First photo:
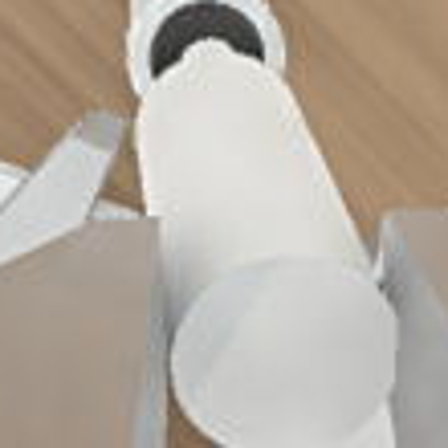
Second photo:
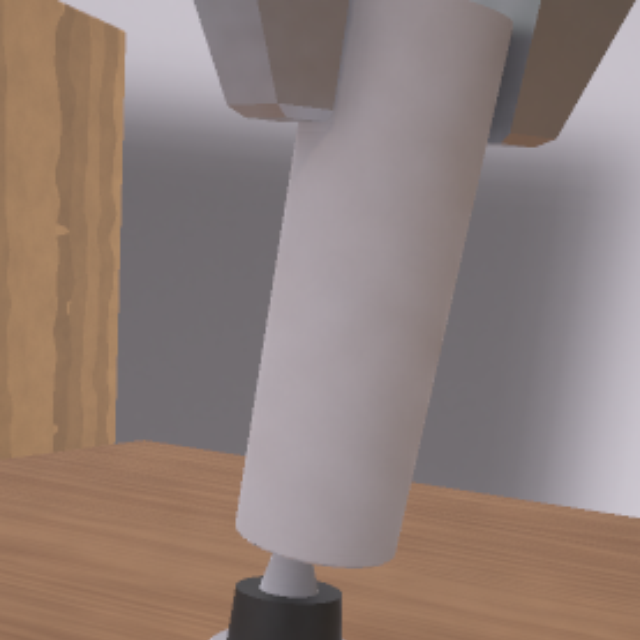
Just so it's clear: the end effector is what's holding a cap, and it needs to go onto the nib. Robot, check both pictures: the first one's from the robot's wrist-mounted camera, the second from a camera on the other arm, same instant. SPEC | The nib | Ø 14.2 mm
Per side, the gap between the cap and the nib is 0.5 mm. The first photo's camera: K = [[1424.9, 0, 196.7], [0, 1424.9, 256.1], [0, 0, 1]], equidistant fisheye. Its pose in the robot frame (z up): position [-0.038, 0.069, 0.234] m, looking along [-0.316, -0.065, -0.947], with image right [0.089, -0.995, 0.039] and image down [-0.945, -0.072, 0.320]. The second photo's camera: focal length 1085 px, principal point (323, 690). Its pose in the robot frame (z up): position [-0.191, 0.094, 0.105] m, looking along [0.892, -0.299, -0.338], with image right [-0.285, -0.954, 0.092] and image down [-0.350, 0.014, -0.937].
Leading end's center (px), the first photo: (217, 129)
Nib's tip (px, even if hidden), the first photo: (211, 77)
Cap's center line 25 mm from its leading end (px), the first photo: (245, 219)
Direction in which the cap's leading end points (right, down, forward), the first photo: [-0.09, -0.43, 0.90]
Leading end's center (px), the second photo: (315, 539)
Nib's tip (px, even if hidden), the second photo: (292, 549)
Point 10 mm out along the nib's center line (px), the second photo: (299, 464)
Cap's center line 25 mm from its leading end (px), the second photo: (358, 311)
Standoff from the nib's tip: 2.4 mm
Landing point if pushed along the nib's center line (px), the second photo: (313, 560)
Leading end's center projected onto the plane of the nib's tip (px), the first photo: (216, 124)
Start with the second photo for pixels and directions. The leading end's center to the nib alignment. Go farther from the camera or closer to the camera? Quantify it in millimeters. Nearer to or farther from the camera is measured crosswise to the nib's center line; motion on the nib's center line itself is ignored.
4.8 mm farther
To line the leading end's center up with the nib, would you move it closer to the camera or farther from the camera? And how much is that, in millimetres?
4.8 mm farther
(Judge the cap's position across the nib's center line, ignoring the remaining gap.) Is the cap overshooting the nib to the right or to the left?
right
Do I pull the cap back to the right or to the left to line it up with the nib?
left
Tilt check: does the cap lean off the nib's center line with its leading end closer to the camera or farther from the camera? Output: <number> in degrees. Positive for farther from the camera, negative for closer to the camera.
+5
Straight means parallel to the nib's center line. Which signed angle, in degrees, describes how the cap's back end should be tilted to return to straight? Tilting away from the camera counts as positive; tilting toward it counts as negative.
+5°
